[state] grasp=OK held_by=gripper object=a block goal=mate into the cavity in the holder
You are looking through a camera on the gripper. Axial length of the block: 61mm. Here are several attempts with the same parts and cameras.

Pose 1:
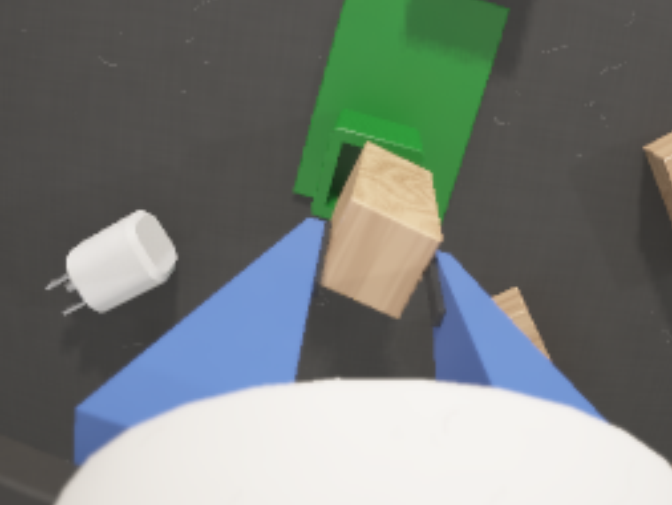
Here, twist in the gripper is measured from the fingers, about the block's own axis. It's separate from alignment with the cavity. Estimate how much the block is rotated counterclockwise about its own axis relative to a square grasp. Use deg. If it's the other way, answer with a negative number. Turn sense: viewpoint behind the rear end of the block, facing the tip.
-10
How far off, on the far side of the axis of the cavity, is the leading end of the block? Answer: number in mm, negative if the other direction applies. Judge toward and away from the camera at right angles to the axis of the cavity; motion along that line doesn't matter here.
-2.8
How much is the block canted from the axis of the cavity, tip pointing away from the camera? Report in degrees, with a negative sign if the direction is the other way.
1
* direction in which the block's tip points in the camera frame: [-0.01, -0.22, 0.98]
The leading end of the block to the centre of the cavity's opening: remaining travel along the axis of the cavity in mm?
Unclear at this size: probably 7 to 30 mm. A closer look would help.

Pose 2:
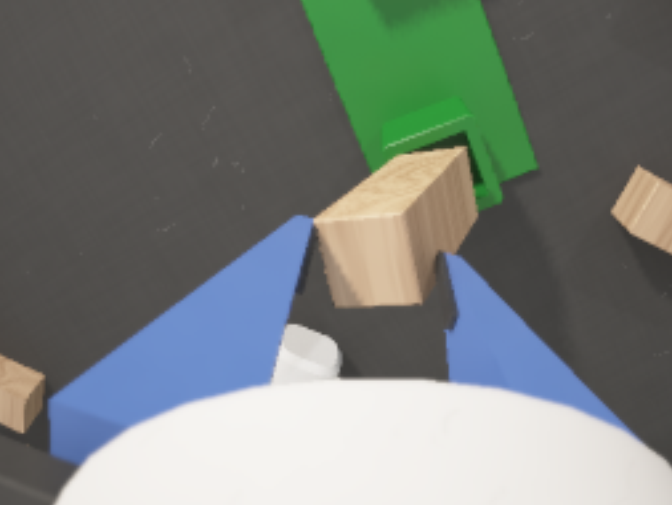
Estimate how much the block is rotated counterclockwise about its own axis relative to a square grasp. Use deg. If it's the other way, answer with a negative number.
29
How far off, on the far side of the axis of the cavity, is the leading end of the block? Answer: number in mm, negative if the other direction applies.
0.1
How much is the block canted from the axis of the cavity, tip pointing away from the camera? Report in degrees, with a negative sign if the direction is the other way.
6
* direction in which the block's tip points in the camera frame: [0.29, -0.24, 0.93]
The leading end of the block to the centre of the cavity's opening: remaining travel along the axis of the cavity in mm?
Unclear at this size: probably 3 to 24 mm. A closer look would help.

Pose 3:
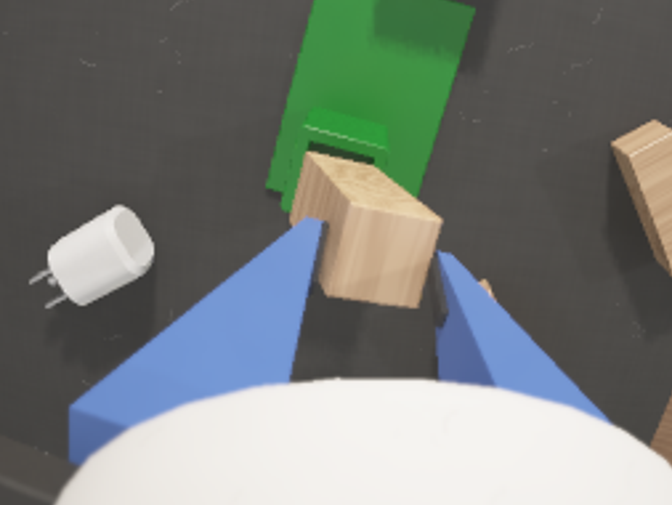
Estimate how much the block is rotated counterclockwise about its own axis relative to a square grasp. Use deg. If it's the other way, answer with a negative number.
1
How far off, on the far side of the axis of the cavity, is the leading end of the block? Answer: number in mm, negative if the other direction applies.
-2.4
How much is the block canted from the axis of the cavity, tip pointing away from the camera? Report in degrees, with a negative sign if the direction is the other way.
7
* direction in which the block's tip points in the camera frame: [-0.31, -0.18, 0.93]
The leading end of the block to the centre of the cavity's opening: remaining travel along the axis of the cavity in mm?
Unclear at this size: probably 15 to 38 mm. A closer look would help.

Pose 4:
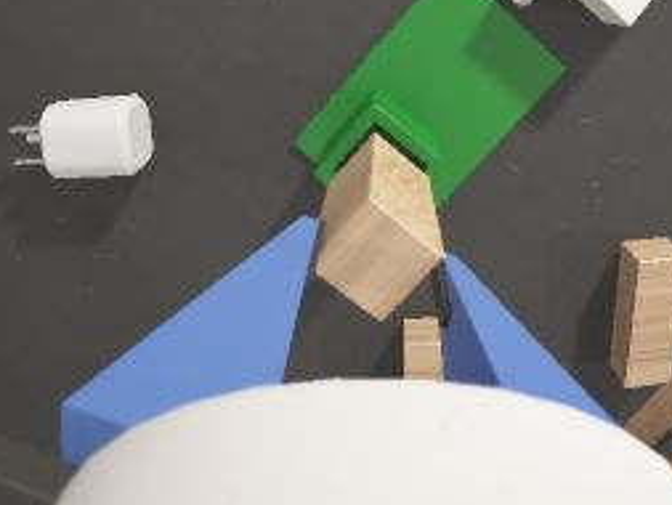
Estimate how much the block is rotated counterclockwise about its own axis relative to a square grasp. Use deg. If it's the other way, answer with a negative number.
-25
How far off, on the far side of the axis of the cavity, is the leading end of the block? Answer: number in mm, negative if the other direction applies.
0.0
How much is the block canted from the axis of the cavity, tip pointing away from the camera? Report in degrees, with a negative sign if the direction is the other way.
0
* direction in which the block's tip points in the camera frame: [-0.04, -0.26, 0.97]
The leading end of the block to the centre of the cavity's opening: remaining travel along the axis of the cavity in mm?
Unclear at this size: probably 7 to 29 mm. A closer look would help.

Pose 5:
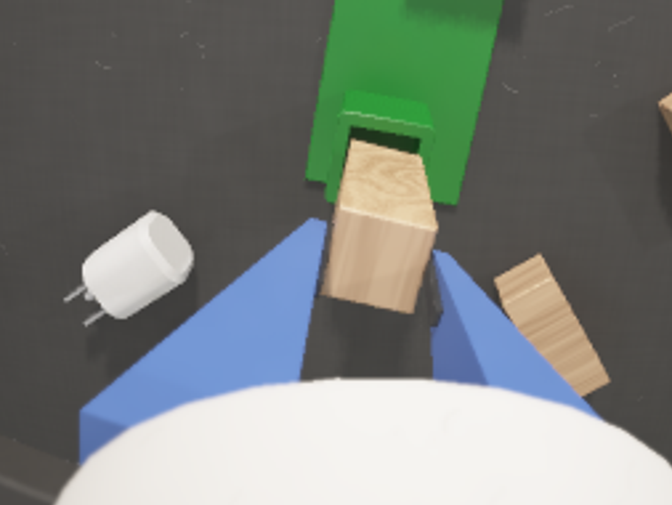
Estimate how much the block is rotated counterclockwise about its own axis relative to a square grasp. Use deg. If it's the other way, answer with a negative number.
2
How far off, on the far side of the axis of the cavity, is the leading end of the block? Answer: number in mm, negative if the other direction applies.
2.4
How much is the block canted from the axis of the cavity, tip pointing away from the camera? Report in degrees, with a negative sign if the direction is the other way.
2
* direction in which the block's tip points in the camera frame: [-0.05, -0.25, 0.97]
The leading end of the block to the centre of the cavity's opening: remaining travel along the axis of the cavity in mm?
Unclear at this size: probably 4 to 25 mm. A closer look would help.

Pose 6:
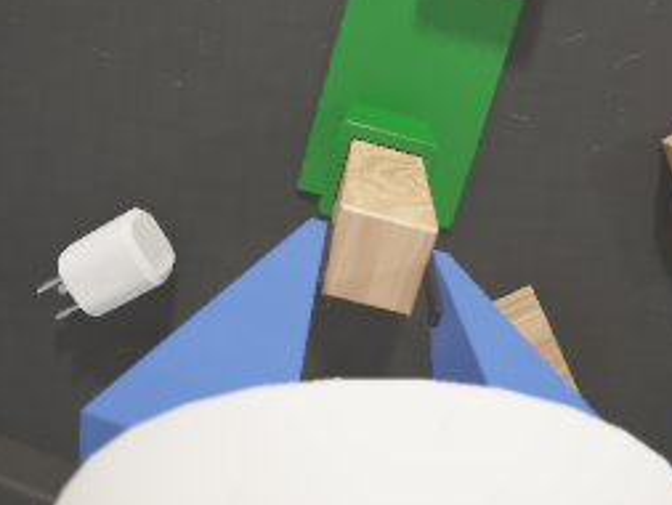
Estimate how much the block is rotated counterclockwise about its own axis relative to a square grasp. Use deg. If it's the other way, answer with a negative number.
0
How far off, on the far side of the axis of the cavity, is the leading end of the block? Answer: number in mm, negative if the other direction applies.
0.0
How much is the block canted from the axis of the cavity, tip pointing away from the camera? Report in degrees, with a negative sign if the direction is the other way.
0
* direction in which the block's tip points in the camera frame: [-0.05, -0.25, 0.97]
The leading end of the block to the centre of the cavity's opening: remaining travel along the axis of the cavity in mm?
Unclear at this size: probably 0 to 17 mm. A closer look would help.

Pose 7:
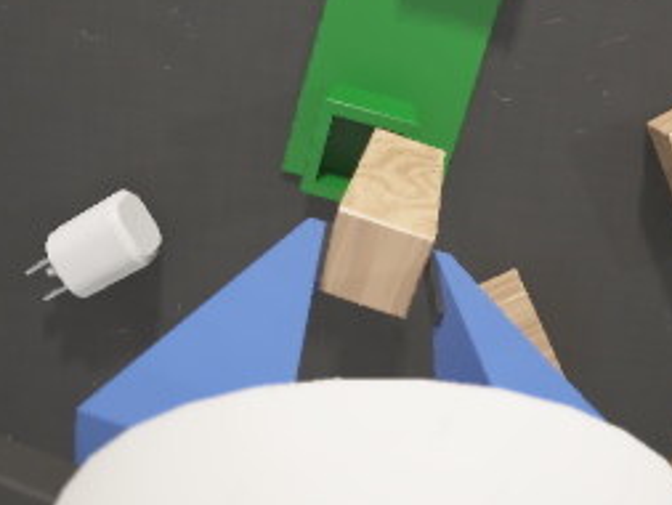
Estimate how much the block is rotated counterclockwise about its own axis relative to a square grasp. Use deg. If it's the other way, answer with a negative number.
-2
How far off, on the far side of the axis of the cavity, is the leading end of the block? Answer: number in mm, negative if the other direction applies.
2.7
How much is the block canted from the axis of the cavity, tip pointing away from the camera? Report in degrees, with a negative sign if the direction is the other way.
-4
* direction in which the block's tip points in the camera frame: [0.08, -0.32, 0.95]
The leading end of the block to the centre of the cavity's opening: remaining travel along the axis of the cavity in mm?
Unclear at this size: probably 0 to 21 mm. A closer look would help.

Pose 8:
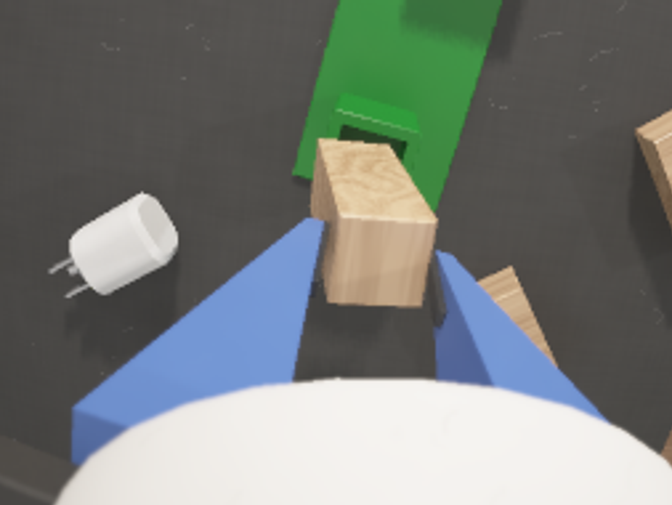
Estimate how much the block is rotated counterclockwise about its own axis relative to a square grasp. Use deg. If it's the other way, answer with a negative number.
8
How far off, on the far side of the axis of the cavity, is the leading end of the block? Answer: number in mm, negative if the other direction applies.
-1.5
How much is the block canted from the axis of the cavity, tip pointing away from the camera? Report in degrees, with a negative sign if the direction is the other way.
-1
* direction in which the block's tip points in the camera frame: [-0.21, -0.29, 0.94]
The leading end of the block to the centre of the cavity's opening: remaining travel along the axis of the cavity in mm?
Unclear at this size: probably 15 to 38 mm. A closer look would help.
